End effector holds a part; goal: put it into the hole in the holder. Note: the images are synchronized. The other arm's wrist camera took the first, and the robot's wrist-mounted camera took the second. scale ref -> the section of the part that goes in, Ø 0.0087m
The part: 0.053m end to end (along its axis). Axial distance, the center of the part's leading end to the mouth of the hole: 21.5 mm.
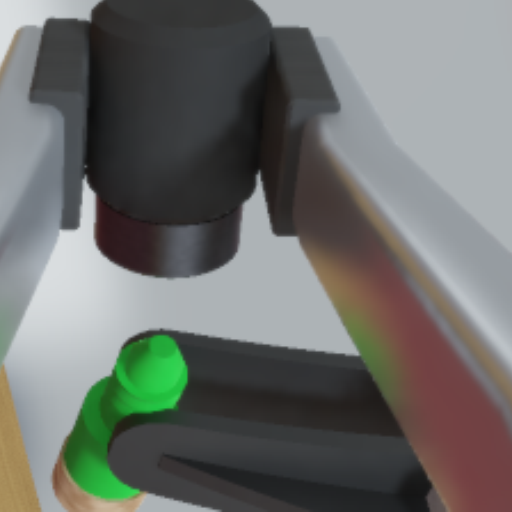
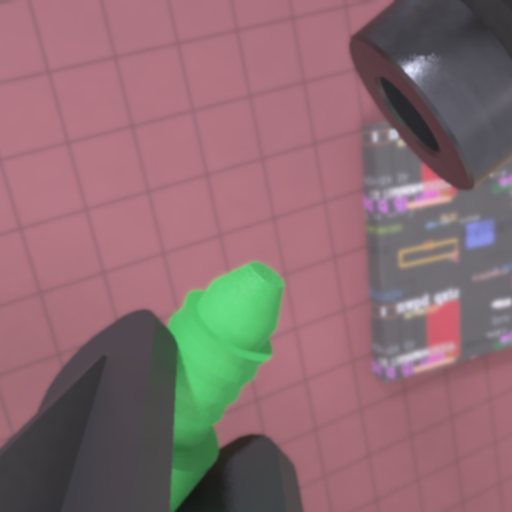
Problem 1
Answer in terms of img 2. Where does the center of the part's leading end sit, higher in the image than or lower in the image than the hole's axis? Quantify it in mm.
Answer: lower, 3.7 mm
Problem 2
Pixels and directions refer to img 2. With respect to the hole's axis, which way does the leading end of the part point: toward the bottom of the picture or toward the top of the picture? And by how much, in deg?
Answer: up, 14 deg
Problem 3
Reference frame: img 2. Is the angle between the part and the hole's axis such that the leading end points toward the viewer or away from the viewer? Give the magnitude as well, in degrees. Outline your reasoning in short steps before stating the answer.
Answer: If it were straight, the part would be seen about 92° from end-on
It's seen about 109° from end-on
Its tail end leans 109 - 92 = 17° away from the viewer, so its leading end points toward the viewer
Final answer: toward, 17 deg
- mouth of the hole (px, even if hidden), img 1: [166, 240]
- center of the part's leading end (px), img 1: [162, 346]
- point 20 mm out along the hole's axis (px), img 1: [158, 353]
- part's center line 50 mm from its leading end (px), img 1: [100, 479]
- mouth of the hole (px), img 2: [407, 117]
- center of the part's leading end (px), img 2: [267, 274]
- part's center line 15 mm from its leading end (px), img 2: [193, 373]
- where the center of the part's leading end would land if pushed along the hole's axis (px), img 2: [428, 145]
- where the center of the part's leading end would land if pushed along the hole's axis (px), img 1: [171, 228]
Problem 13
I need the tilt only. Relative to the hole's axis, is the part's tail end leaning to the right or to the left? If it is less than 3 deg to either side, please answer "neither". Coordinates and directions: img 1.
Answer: left
